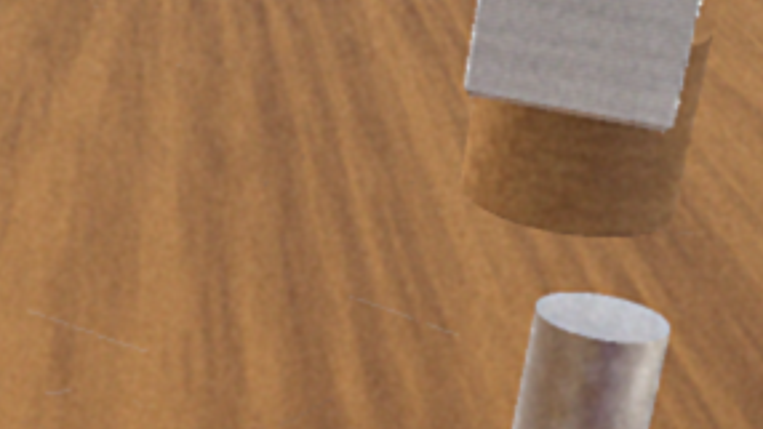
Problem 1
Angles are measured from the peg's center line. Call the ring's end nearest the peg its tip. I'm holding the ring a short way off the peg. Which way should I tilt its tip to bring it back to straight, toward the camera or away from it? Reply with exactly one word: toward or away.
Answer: toward
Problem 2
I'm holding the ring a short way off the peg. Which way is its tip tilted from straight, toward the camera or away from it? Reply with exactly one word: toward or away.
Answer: away
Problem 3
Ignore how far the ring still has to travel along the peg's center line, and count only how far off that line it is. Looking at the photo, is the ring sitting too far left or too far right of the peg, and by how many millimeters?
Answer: Too far left, 6.7 mm
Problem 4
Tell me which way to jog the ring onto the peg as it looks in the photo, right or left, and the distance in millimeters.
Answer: Right, 6.7 millimeters
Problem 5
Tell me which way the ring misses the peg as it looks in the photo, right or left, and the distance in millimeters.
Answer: Left, 6.7 millimeters
